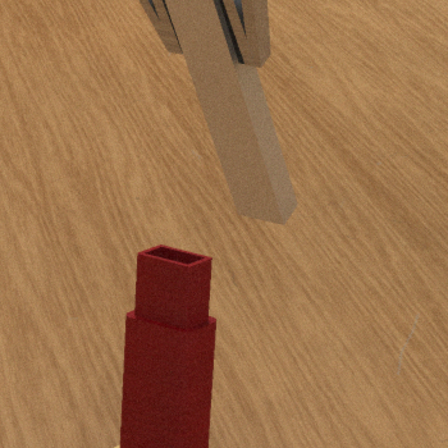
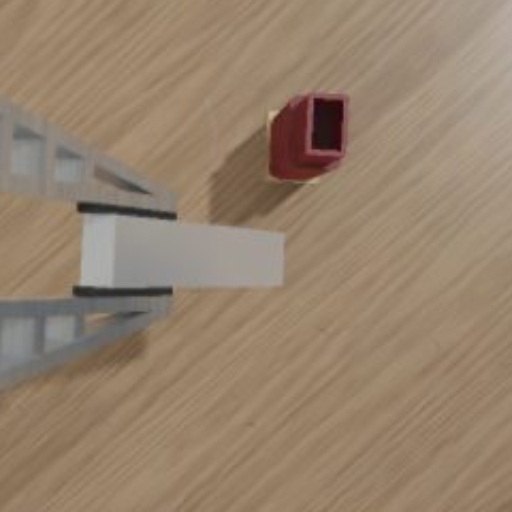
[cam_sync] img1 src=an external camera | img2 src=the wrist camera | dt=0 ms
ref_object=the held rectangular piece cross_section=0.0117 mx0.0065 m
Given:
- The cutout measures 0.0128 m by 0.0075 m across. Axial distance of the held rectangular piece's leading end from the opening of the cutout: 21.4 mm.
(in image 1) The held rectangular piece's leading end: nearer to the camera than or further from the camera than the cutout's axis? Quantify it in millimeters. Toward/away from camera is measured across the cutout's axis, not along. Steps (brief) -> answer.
Image 1: tip at (267, 209), cutout at (174, 255)
Image 2: tip at (270, 258), cutout at (327, 124)
Let g be the gap along the axis, d the offset away from image 1's camera, and s the offset to the right in image 1
s ≈ 20.5 mm
In image 1 it looks 11.1 mm out along the axis: 0.96 g + 0.29 d - 0.01 s = 11.1
In image 2 it looks -26.8 mm out along the axis: 0.24 g + 0.97 d - 0.09 s = -26.8
Solving: g = 21.1 mm, d = -31.0 mm
Final answer: 31.0 mm nearer
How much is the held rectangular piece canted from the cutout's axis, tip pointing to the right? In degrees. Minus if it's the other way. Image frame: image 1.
17
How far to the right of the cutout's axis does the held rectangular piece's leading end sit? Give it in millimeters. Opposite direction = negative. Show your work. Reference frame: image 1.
Tip at (267, 209), cutout at (174, 255)
Gap along the axis ≈ 21.4 mm
Pushed straight in, it lands at (261, 302)
Its miss has a component of 89.0 px to the right
Scale that way ≈ 4.33 px/mm
Offset = 89.0 / 4.33 = 20.6 mm
Final answer: 20.6
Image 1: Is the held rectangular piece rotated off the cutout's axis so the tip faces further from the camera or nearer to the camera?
Further
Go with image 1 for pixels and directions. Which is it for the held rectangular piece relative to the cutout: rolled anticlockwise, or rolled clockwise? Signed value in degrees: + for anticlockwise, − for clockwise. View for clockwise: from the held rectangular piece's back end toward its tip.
1
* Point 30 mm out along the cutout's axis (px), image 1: (181, 133)
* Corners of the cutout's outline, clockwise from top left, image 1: (144, 253), (161, 246), (205, 257), (188, 264)
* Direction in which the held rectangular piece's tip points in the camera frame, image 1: [0.25, 0.67, 0.70]
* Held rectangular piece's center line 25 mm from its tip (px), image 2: (215, 256)
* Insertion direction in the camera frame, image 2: [-0.01, 0.06, 1.00]
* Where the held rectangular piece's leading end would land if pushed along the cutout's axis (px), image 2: (258, 257)
